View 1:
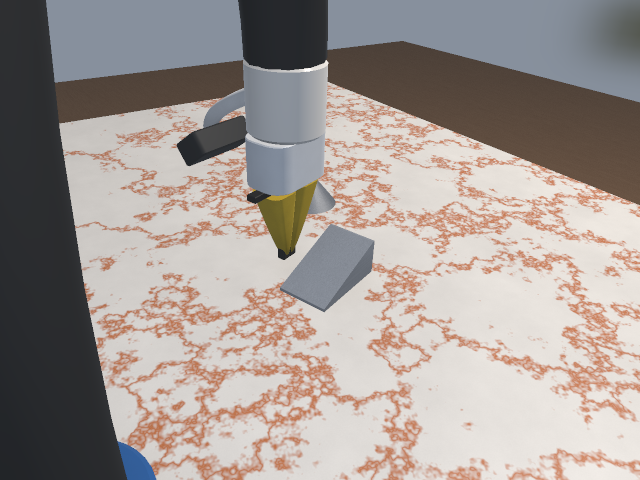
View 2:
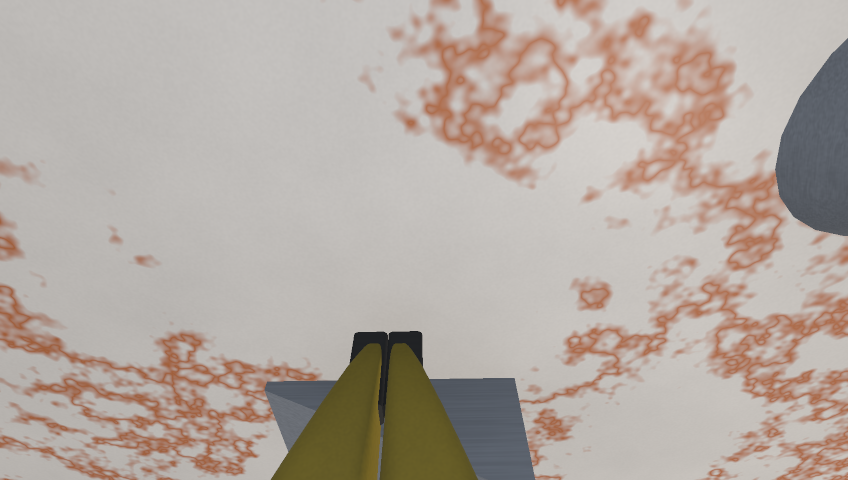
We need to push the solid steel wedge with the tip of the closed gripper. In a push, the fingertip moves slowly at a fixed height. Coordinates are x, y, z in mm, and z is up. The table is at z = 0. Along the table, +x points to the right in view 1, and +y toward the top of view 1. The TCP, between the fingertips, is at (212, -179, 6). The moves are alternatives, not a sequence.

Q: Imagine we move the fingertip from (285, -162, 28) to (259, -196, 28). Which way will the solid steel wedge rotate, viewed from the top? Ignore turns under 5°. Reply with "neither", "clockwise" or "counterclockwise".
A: neither

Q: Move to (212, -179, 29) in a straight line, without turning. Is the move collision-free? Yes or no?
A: Yes

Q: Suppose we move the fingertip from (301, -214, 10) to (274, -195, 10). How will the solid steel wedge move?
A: It slides, and turns counterclockwise by about 15° (seen from above).

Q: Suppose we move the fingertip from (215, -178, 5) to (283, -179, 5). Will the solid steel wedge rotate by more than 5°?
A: Yes

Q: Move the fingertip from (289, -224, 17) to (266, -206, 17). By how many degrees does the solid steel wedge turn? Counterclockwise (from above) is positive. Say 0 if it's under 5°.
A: 0

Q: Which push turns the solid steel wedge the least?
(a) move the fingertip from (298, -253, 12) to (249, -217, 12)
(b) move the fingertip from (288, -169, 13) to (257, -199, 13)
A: (b)
